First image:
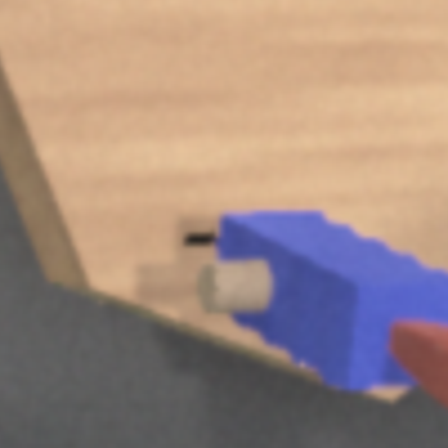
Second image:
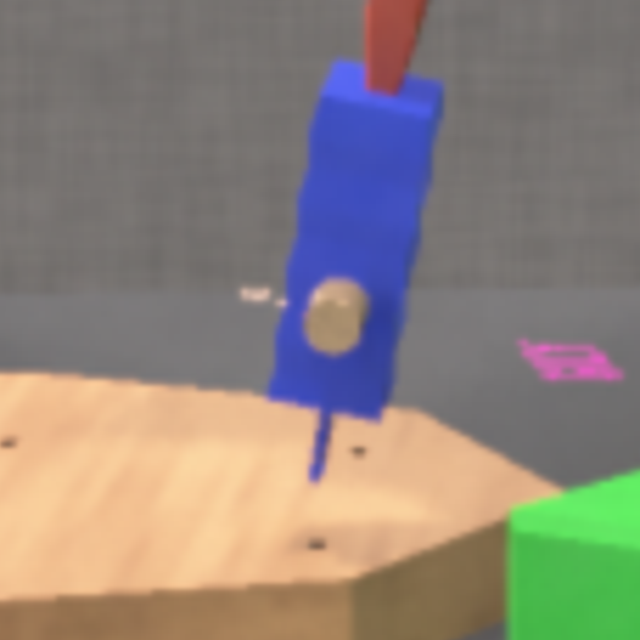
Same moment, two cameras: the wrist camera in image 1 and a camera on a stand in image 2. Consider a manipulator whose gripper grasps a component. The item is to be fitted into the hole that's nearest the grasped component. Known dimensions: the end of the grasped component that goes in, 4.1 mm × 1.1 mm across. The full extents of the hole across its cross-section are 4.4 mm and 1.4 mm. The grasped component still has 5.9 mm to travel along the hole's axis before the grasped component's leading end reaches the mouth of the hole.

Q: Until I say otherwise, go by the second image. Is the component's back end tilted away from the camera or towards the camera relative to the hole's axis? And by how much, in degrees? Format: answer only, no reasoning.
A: Towards, 10°
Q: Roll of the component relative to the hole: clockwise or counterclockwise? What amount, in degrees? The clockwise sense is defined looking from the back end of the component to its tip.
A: Can't tell exactly from this view: somewhere between 9° clockwise and 23° counterclockwise. I'd look again from closer, or from another side.
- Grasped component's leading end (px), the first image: [233, 241]
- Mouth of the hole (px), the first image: [200, 239]
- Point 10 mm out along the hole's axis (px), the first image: [256, 244]
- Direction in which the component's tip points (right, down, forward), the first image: [-0.43, -0.18, 0.88]
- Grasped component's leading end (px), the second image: [316, 476]
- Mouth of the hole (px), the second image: [316, 545]
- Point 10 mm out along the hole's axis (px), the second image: [317, 427]
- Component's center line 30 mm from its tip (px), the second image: [374, 135]
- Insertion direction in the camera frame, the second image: [-0.01, 0.96, 0.27]
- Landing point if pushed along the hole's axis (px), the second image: [316, 545]
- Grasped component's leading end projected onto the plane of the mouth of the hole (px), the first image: [200, 238]
